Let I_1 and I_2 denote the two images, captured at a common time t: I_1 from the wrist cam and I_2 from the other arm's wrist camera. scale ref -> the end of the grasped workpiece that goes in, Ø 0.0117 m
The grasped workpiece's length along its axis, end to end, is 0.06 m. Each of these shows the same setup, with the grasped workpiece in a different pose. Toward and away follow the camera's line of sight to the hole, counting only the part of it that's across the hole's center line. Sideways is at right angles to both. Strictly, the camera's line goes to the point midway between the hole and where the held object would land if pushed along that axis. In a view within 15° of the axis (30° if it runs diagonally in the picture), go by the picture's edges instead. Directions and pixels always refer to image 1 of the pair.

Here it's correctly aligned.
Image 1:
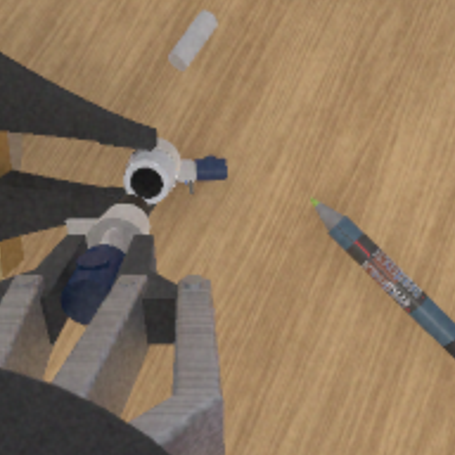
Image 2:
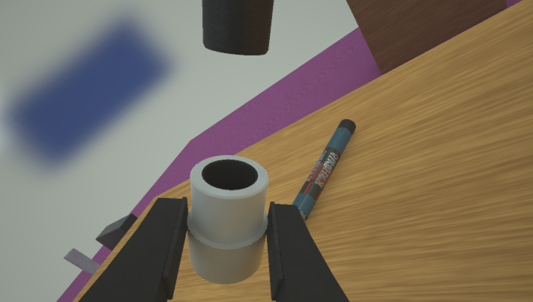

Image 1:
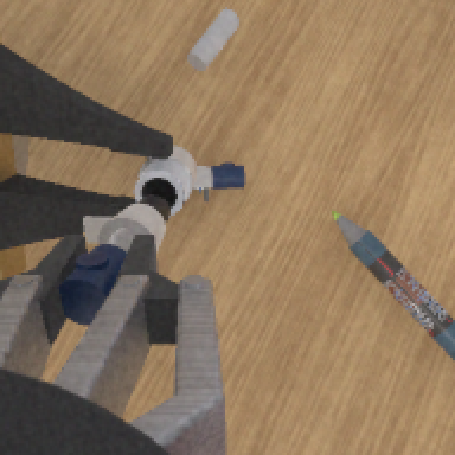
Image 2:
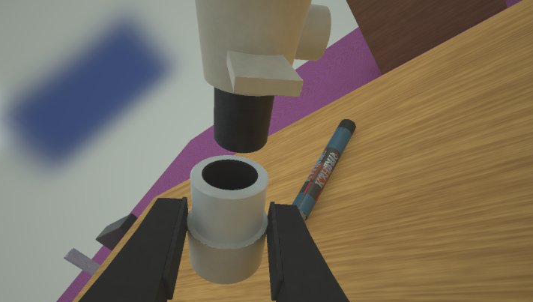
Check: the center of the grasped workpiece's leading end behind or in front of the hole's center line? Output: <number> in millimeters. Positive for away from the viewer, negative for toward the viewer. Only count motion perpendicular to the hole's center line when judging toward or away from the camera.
1.7
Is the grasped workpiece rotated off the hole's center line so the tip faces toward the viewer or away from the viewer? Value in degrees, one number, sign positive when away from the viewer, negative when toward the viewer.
-3
